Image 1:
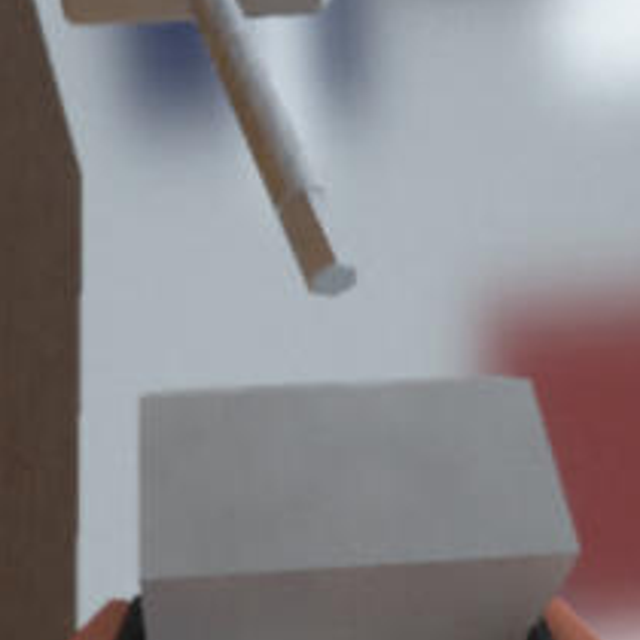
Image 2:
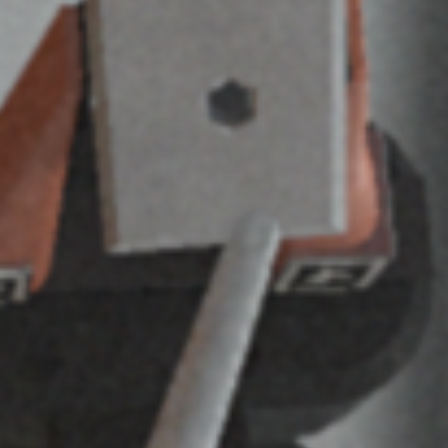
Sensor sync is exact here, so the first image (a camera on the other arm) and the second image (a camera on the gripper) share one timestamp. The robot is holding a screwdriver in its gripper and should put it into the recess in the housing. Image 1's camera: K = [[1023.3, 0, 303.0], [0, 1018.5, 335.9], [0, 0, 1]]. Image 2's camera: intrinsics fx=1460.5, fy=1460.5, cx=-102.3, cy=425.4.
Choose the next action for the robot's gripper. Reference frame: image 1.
Swing the screwdriver's tail end 12° right and 3° farther from the camera, pivoting on its leading end. Move the screwdriver 3.1 mm left and 8.3 mm farther from the camera. Then push it straight in.
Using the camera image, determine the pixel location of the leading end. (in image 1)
(335, 281)
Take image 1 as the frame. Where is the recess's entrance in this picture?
(330, 488)
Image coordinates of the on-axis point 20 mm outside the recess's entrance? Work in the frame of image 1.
(307, 314)
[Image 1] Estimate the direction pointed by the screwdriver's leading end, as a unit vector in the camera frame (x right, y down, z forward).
[0.31, 0.77, -0.57]
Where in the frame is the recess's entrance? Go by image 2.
(229, 105)
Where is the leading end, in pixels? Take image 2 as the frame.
(257, 227)
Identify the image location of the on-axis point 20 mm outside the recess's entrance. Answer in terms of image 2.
(241, 163)
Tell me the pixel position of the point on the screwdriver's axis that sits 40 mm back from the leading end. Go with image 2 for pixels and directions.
(194, 409)
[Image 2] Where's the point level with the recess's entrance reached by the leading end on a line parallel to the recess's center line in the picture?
(246, 175)
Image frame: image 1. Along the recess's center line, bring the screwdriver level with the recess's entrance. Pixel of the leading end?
(359, 433)
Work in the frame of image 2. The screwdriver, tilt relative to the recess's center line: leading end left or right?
Right
